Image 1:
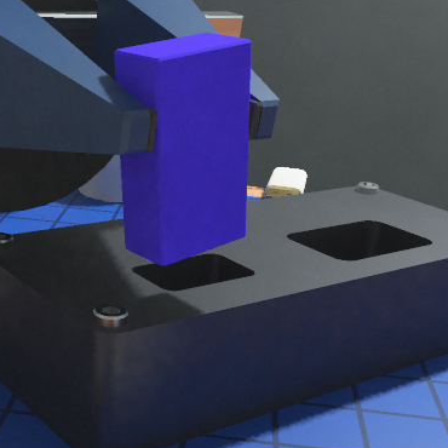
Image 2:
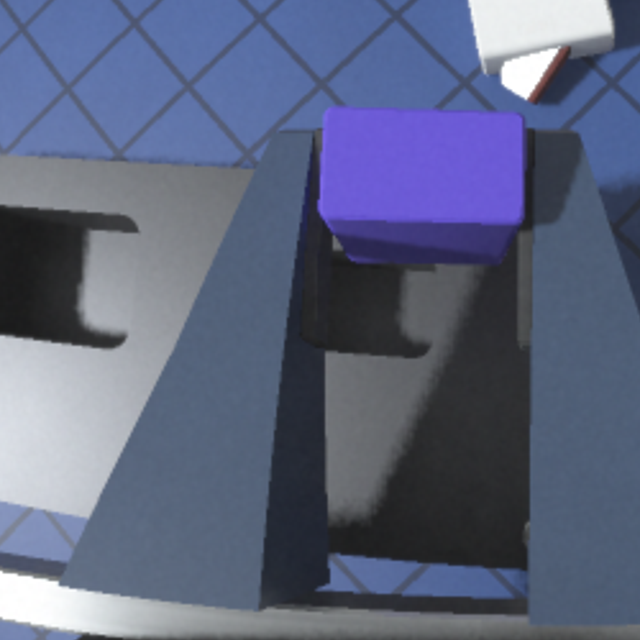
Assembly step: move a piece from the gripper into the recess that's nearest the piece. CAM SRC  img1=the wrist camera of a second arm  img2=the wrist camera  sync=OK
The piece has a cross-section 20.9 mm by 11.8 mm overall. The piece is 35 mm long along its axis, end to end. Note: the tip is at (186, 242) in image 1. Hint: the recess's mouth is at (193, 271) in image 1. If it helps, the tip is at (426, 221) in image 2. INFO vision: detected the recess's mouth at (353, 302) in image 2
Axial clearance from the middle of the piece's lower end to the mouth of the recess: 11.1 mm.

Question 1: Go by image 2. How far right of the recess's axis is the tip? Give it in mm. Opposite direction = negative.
12
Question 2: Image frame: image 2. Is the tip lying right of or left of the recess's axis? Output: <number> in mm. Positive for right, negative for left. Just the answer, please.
12
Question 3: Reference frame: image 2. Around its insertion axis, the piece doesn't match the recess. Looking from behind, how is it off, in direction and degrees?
Counter-clockwise by 2.9°
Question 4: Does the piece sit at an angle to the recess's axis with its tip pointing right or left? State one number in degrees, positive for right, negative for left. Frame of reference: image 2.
-7.4
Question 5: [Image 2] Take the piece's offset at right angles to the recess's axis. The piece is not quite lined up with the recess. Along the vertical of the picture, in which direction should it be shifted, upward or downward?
Downward
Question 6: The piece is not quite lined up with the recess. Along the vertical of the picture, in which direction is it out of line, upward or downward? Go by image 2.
Upward
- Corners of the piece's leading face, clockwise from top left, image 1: (123, 249), (206, 220), (248, 236), (162, 268)
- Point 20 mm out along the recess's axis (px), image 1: (203, 176)
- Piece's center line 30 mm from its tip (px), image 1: (183, 75)
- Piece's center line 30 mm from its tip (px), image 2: (423, 173)
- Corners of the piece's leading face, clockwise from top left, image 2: (351, 176), (503, 180), (502, 265), (348, 261)
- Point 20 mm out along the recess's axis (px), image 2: (320, 286)
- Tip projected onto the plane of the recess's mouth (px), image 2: (436, 234)
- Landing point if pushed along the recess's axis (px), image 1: (180, 297)
